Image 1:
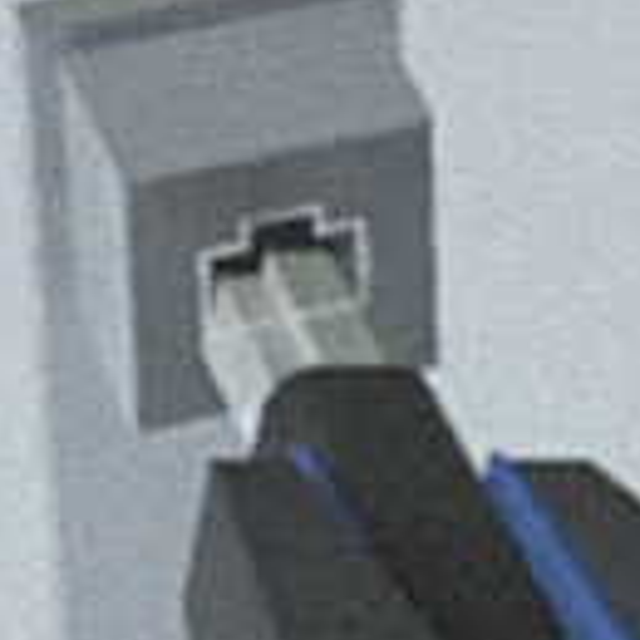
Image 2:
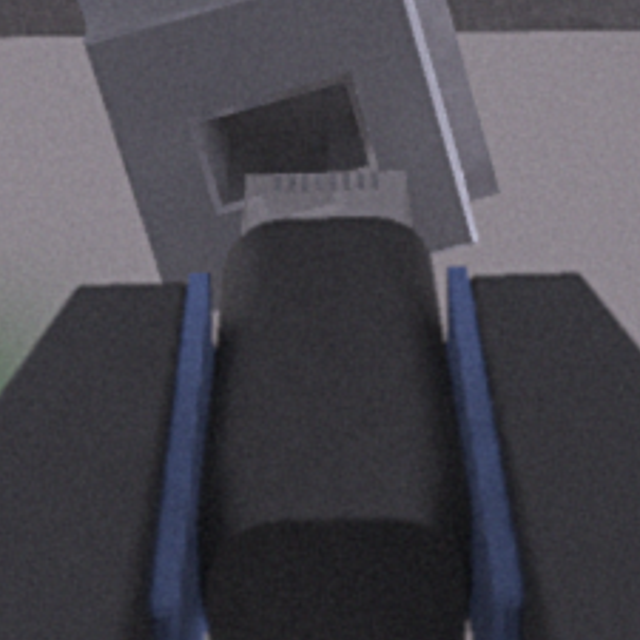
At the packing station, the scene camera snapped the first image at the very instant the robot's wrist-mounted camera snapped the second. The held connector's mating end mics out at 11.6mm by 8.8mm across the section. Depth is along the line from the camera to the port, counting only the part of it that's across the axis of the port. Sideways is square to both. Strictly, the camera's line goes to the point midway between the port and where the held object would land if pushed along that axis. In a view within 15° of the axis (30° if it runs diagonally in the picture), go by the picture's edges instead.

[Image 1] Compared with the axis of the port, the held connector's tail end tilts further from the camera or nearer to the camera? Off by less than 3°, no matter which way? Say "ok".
ok
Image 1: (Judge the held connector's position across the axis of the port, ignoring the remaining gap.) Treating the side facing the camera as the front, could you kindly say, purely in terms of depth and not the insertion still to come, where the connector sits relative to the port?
In front of it
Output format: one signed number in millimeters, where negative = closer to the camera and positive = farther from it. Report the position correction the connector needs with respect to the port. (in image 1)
4
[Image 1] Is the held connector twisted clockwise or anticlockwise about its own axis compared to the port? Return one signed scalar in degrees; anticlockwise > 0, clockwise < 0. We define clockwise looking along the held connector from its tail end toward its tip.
-15
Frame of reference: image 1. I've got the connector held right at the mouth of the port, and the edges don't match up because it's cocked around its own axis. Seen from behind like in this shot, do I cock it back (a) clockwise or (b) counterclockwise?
b
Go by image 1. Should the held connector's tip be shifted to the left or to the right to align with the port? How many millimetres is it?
Right, 1 mm
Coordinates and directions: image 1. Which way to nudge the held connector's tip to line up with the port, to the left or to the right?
Right
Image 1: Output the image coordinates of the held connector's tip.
(282, 313)
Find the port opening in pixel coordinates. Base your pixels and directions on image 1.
(283, 278)
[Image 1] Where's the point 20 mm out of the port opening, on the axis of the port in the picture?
(360, 431)
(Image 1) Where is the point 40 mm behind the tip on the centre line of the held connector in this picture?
(444, 629)
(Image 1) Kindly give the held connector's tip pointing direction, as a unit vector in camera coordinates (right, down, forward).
[-0.31, -0.43, 0.85]
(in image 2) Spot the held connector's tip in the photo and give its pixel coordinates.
(326, 213)
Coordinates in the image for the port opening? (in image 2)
(283, 144)
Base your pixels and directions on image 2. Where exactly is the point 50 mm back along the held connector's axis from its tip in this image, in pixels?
(336, 597)
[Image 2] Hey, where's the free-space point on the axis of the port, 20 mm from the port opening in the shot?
(277, 235)
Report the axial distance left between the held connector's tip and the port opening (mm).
9 mm
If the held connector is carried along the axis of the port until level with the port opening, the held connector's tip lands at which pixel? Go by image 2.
(326, 176)
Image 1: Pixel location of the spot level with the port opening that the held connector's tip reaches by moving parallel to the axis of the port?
(250, 248)
